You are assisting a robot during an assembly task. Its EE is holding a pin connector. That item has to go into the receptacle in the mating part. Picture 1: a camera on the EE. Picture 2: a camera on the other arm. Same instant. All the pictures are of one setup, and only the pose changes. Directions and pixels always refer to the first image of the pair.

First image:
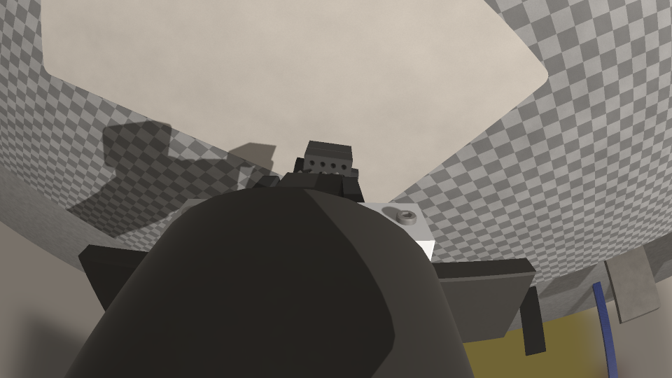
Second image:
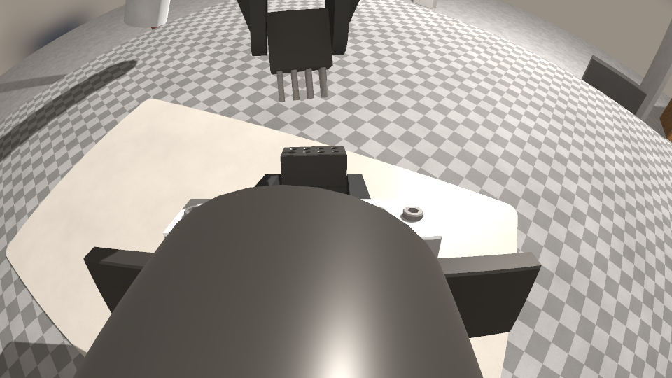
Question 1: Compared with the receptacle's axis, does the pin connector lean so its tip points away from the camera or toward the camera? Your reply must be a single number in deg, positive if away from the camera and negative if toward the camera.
5

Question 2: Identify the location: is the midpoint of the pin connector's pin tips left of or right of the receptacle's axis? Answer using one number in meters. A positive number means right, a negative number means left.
-0.0033

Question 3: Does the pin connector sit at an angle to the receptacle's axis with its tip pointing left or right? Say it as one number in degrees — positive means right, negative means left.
4

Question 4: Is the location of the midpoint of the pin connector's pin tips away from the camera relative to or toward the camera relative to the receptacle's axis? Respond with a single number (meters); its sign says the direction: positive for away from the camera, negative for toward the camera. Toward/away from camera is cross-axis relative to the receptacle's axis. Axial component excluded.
-0.0022

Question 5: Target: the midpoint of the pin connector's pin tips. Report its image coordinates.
(318, 179)

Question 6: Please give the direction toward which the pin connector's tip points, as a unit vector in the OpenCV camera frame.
[0.07, -0.32, 0.94]

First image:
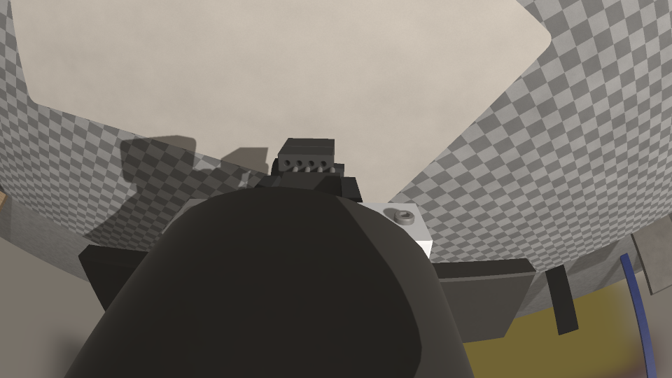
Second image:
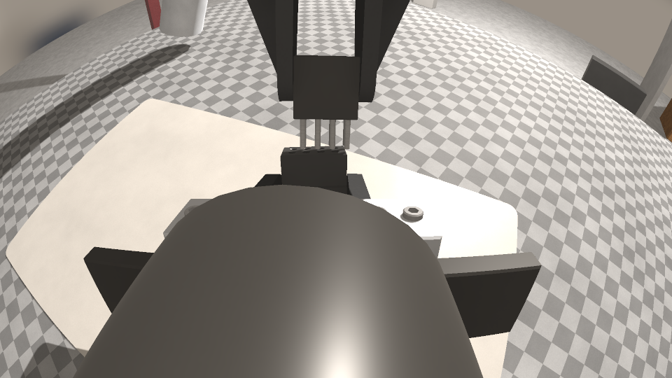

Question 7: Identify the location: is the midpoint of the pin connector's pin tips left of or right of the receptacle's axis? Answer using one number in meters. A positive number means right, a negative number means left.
0.0043

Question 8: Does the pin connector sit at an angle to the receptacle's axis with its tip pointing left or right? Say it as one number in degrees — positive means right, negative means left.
-2

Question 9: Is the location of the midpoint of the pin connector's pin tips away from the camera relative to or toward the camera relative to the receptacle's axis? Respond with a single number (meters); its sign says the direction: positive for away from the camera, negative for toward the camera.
0.0006

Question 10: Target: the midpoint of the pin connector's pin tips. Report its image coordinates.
(313, 174)

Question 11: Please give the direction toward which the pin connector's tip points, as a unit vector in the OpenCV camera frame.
[0.00, -0.43, 0.90]

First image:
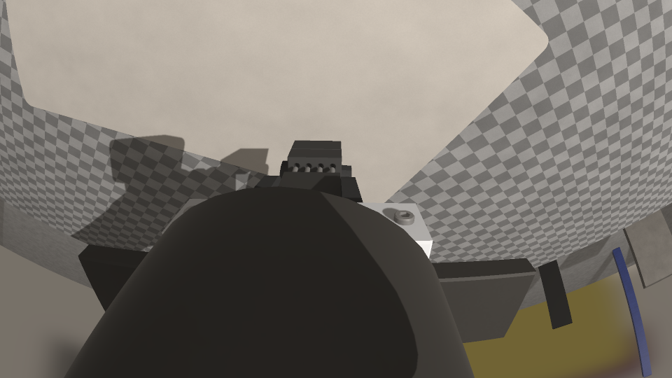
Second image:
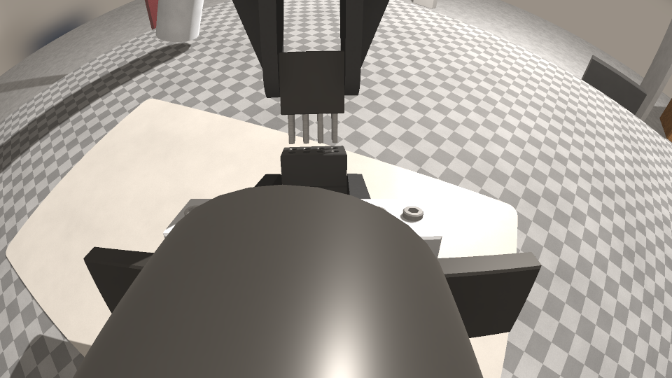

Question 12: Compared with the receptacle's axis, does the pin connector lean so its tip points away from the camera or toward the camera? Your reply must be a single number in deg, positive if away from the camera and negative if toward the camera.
0

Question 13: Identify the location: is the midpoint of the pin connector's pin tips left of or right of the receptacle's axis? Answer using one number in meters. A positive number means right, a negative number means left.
0.0000

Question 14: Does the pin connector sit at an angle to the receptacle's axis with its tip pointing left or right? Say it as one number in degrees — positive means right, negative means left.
0

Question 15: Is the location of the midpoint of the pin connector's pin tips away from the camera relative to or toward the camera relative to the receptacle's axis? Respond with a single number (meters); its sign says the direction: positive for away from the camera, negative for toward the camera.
0.0000

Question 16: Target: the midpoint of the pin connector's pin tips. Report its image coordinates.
(313, 174)

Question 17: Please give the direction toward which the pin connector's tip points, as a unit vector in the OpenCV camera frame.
[0.00, -0.43, 0.90]

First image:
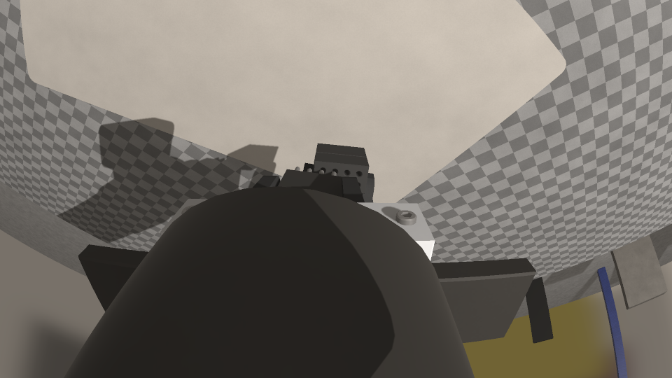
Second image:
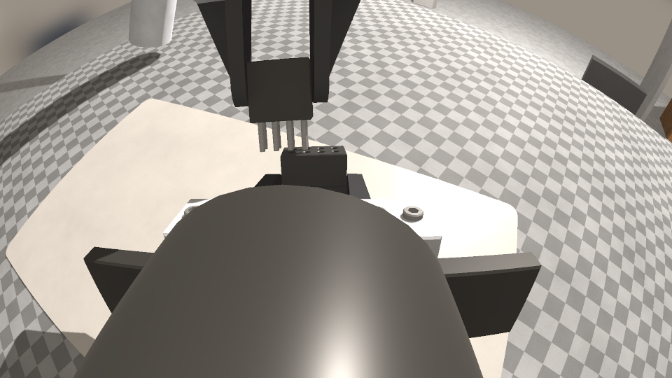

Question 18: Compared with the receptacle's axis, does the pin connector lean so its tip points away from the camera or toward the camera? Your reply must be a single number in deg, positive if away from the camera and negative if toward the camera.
3

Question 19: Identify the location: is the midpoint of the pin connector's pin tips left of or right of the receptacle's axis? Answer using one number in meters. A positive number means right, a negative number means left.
-0.0105

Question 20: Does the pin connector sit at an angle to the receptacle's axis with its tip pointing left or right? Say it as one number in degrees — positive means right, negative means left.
1

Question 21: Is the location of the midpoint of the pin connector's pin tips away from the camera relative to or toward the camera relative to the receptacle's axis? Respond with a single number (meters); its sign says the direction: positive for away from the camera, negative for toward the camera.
0.0000

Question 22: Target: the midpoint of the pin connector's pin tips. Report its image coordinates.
(315, 177)

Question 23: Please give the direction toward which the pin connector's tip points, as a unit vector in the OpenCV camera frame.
[0.01, -0.38, 0.93]

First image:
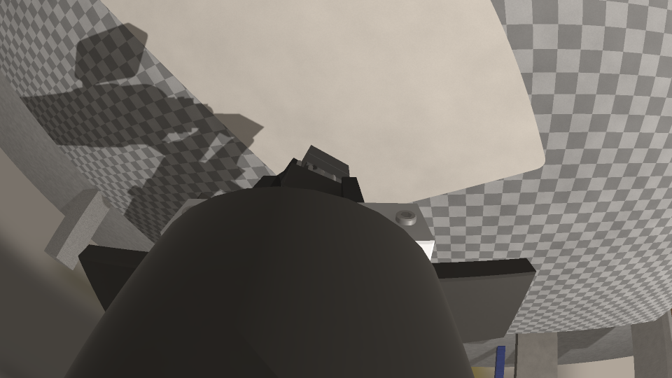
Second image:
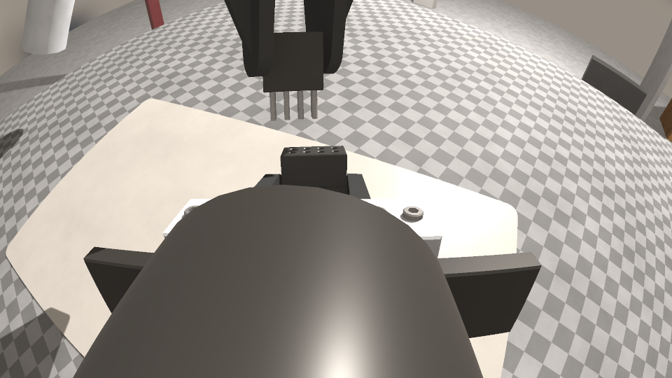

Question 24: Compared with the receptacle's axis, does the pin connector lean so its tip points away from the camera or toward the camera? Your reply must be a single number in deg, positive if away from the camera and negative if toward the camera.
0

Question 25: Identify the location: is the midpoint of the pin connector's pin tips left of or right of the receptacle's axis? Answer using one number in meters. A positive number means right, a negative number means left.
-0.0041

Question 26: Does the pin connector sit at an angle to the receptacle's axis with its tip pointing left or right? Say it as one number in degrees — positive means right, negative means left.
0

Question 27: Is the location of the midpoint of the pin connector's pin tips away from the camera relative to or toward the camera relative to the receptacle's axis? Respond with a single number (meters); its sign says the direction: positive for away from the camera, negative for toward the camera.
-0.0089

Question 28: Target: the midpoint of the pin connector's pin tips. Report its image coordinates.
(313, 174)

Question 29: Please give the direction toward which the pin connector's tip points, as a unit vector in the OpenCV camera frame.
[0.00, -0.43, 0.90]

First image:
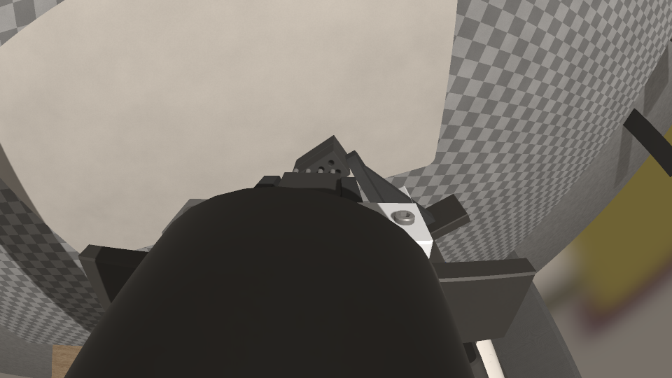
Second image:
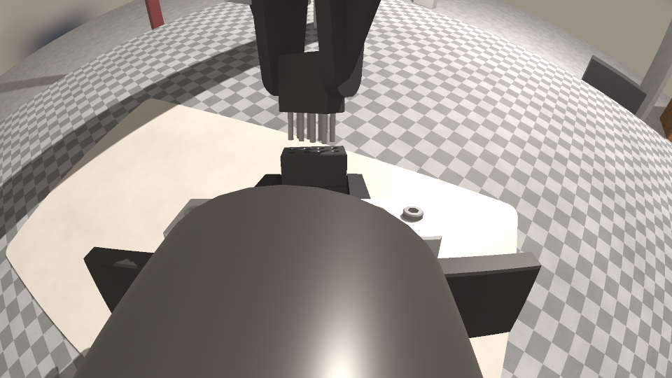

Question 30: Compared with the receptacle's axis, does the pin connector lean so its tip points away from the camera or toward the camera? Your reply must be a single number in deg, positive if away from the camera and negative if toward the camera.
3

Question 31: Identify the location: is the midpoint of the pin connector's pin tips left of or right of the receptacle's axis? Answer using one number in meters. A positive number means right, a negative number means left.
-0.0023

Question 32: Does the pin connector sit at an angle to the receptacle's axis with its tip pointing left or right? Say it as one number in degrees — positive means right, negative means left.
1

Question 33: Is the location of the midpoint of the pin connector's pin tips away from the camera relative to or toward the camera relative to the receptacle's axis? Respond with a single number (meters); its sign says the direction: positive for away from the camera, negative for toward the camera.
-0.0012

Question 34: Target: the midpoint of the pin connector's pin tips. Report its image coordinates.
(314, 176)

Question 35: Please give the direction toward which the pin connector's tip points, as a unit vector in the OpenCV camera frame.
[0.00, -0.39, 0.92]
